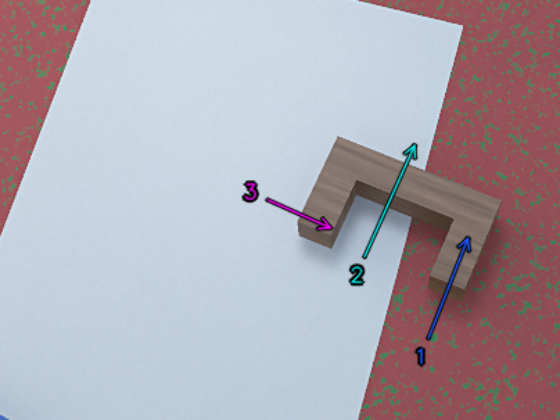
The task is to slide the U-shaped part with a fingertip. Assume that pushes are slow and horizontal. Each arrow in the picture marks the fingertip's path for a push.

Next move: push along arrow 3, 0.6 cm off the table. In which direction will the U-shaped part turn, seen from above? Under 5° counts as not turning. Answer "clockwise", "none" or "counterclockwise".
counterclockwise
